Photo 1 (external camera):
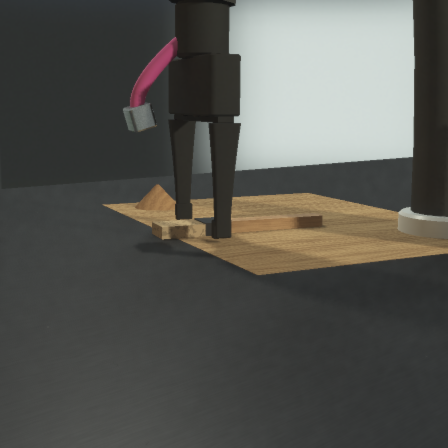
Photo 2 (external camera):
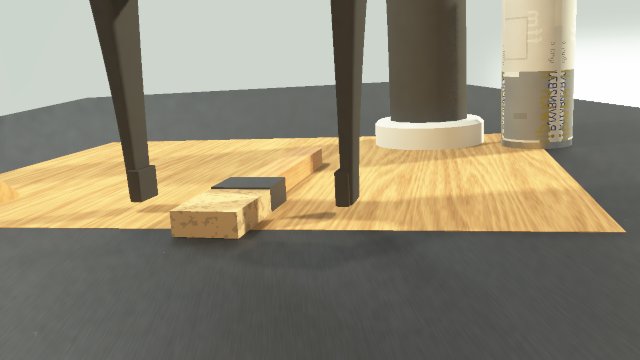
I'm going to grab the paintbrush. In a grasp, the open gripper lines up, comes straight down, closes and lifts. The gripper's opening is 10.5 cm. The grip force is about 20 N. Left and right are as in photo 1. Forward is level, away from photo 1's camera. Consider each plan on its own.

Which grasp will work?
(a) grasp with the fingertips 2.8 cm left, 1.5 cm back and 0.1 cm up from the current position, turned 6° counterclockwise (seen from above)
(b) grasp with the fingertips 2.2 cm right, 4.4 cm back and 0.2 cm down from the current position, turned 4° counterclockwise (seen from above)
(a)

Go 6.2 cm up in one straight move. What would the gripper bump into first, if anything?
Nothing

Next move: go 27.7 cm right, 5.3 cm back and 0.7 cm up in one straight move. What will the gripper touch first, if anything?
The paintbrush

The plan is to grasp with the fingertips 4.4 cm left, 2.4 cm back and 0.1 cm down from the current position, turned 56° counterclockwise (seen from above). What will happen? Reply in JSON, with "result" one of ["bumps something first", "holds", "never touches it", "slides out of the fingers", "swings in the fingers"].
{"result": "slides out of the fingers"}

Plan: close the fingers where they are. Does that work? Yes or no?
Yes

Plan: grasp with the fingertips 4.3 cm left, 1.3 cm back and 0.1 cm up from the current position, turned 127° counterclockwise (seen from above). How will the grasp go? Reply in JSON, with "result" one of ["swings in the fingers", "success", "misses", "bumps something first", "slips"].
{"result": "slips"}
